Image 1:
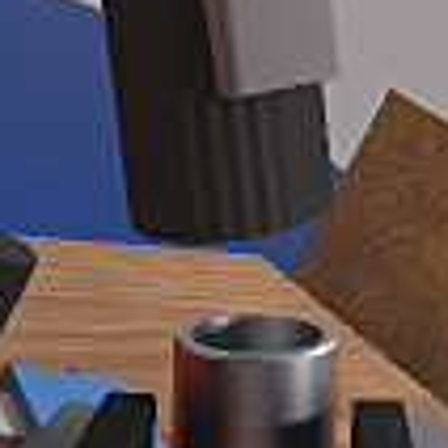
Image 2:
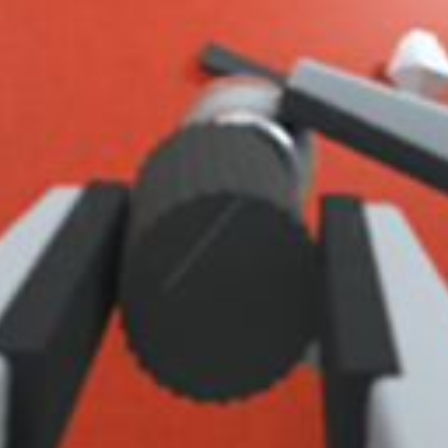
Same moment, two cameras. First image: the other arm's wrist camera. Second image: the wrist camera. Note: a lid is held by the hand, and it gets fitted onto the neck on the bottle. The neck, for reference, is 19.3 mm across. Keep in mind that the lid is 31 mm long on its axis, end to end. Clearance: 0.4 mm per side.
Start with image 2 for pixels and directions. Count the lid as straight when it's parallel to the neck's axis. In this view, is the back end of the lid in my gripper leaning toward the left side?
No
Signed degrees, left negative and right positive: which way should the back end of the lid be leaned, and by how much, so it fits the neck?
-4°
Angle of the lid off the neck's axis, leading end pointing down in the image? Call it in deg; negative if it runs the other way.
-10
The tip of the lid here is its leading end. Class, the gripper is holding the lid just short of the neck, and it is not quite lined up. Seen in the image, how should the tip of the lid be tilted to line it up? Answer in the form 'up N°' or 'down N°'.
down 10°
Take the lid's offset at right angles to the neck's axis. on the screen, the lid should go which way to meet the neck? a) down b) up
b
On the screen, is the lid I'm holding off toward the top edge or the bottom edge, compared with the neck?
bottom
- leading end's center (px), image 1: (233, 209)
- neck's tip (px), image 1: (256, 333)
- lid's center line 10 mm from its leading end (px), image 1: (223, 129)
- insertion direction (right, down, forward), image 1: [-0.02, 1.00, -0.03]
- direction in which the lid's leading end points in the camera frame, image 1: [0.11, 0.99, 0.10]
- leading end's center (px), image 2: (210, 200)
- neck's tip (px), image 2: (244, 178)
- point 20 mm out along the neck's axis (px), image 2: (247, 200)
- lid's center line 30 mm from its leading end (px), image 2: (223, 293)
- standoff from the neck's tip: 14 mm
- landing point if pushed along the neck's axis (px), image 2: (212, 185)
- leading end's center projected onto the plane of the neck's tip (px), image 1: (231, 322)
